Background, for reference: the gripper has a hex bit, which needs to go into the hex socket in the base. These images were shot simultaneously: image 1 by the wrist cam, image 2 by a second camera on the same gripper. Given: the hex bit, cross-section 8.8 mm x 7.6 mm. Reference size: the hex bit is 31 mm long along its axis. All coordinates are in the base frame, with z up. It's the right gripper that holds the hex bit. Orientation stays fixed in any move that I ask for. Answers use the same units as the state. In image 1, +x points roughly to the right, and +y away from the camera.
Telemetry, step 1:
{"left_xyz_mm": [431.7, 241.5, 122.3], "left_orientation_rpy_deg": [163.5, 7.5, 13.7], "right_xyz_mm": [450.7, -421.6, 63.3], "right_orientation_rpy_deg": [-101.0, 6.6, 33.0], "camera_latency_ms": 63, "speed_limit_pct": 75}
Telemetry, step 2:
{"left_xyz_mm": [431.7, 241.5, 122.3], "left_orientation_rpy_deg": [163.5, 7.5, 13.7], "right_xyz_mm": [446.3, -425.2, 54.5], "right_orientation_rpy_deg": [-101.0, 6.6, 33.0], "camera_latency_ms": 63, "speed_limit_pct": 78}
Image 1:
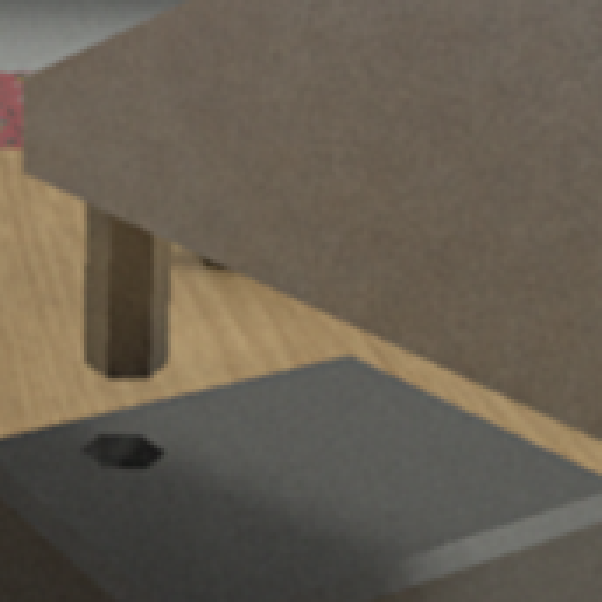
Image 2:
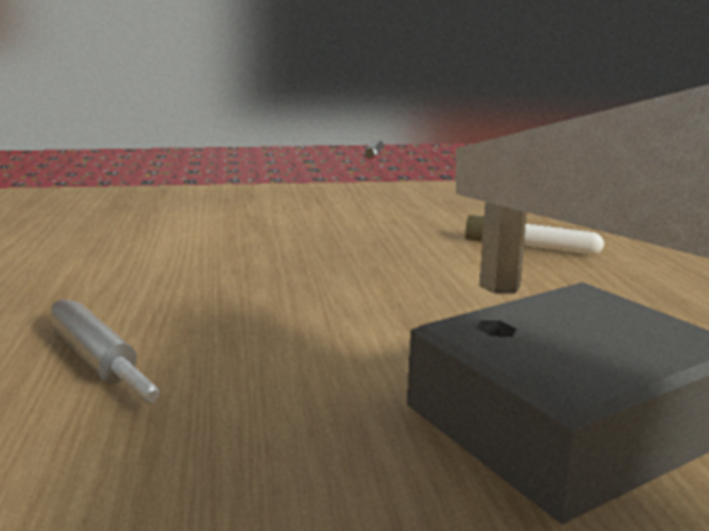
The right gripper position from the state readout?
[446.3, -425.2, 54.5]
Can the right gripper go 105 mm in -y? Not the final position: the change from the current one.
[0.0, -105.0, 0.0]
